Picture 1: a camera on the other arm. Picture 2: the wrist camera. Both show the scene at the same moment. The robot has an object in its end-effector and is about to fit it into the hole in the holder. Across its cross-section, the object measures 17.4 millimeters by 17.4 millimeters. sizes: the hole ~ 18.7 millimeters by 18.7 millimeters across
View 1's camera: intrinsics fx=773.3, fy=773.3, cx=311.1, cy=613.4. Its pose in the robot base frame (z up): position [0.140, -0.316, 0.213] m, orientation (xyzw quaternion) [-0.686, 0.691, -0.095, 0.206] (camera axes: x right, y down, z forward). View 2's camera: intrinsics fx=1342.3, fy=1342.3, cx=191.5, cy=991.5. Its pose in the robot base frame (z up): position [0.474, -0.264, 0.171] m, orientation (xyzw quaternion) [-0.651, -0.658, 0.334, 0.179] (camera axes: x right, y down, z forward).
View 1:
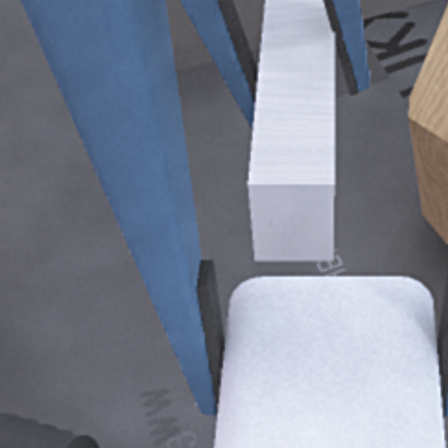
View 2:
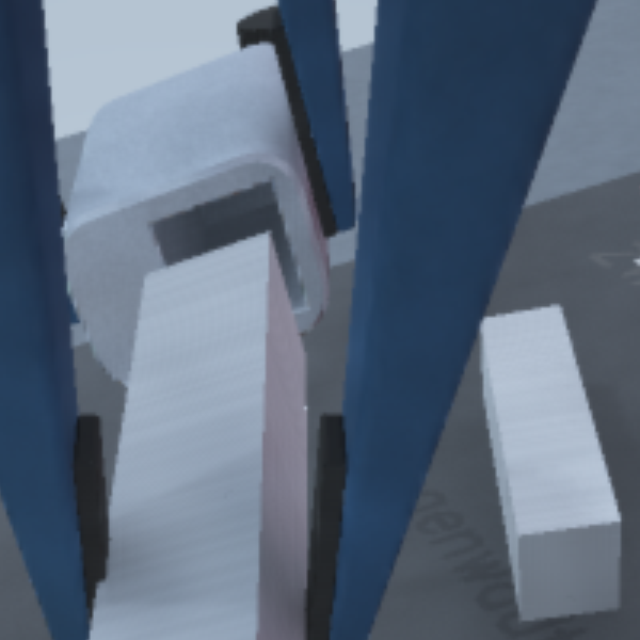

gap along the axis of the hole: 2.75 cm
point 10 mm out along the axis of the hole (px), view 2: (227, 298)

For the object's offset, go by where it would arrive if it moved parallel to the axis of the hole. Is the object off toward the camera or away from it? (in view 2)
toward

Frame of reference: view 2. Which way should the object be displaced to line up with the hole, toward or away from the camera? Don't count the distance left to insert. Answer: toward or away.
away
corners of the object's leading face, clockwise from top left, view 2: (145, 274), (269, 231), (306, 356), (189, 394)
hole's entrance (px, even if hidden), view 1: (301, 334)
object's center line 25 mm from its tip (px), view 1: (295, 155)
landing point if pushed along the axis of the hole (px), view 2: (234, 228)
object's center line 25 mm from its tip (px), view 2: (220, 412)

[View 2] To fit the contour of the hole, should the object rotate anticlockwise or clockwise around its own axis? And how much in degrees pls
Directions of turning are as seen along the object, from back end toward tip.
0°
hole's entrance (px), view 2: (230, 267)
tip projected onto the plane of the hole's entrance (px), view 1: (288, 312)
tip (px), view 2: (227, 316)
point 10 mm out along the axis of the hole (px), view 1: (302, 300)
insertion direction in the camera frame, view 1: [-0.02, 0.87, -0.49]
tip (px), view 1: (292, 224)

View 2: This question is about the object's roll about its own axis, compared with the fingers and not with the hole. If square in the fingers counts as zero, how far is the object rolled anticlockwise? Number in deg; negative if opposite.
+19
